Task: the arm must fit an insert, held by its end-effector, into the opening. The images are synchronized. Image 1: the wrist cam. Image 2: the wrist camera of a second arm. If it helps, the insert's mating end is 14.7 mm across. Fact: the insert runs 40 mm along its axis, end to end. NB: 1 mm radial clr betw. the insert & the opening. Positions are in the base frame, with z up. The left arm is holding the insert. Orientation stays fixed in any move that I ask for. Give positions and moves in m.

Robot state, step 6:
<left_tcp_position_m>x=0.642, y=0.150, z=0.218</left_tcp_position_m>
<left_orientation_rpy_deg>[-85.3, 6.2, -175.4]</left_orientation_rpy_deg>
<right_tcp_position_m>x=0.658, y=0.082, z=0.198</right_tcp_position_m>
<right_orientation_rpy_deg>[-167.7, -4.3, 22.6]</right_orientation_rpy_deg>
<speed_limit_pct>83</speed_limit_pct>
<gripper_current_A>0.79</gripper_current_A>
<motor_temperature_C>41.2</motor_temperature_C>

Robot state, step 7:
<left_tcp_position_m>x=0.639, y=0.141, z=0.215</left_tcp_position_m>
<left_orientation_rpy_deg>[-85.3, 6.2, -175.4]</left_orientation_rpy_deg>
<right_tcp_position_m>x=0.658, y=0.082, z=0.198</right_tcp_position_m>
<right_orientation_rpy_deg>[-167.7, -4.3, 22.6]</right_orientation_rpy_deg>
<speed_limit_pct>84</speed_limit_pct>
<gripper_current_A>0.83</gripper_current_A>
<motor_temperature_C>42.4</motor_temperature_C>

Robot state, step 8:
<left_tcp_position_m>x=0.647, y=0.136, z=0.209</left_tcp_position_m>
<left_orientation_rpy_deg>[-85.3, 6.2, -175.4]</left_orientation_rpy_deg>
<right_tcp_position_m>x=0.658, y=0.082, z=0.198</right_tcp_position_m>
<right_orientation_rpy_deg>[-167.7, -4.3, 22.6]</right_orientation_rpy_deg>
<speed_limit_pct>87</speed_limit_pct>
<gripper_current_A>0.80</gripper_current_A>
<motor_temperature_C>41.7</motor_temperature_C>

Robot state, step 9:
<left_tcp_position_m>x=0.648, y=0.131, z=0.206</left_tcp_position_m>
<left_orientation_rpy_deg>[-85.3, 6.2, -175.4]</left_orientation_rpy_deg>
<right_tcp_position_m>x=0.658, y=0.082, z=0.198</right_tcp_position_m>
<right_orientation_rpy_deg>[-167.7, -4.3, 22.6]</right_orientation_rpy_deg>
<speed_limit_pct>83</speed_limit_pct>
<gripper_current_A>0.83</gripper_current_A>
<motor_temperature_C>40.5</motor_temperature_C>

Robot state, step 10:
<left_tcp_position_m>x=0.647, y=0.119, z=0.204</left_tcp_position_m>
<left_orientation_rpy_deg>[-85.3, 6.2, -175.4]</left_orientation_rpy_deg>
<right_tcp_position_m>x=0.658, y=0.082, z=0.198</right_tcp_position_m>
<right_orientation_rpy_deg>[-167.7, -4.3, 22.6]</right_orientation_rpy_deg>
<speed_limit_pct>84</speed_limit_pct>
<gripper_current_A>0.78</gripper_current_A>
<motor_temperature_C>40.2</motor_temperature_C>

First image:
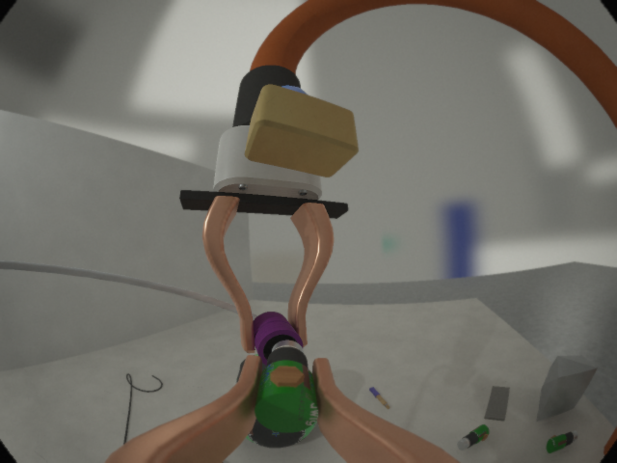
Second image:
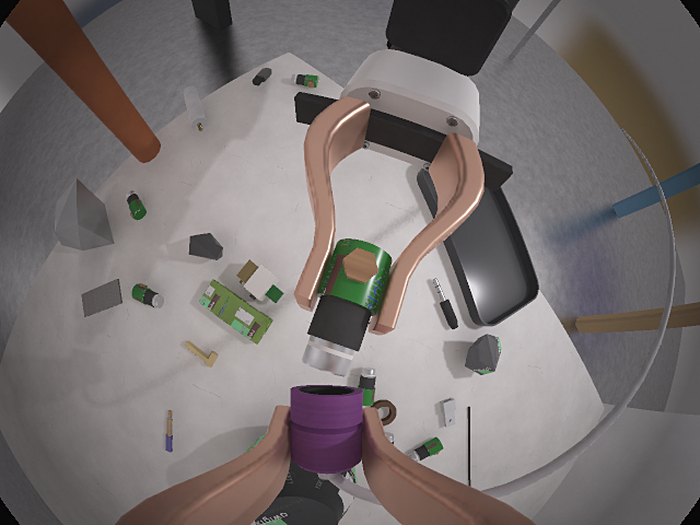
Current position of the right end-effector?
x=0.658, y=0.082, z=0.198
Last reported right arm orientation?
[-167.7, -4.3, 22.6]
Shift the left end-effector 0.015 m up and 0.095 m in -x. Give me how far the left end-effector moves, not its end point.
x=-0.095, y=0.000, z=0.015
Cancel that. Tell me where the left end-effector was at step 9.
x=0.648, y=0.131, z=0.206
